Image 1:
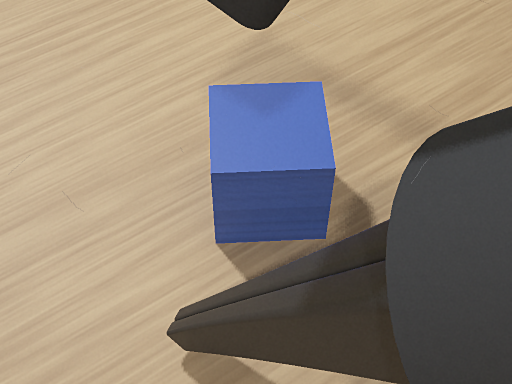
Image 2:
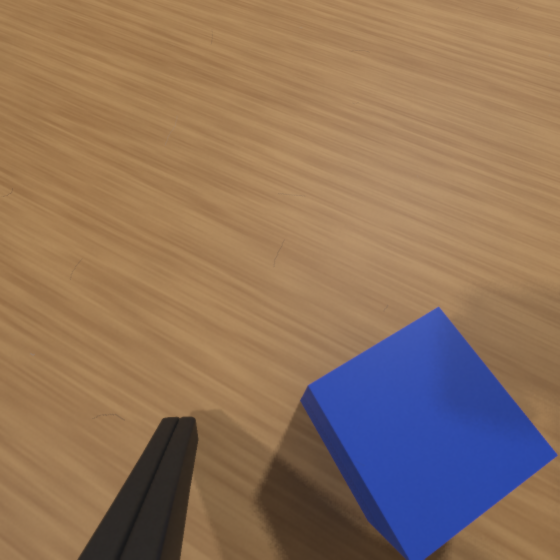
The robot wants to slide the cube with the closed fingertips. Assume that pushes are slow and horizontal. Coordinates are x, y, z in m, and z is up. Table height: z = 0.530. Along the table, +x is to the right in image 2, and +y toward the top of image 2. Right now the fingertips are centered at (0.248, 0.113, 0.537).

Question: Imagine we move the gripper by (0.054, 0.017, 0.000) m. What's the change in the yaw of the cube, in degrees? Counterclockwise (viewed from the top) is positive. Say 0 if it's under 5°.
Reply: -23

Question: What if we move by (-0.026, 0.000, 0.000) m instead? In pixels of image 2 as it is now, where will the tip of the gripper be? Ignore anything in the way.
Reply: (100, 426)
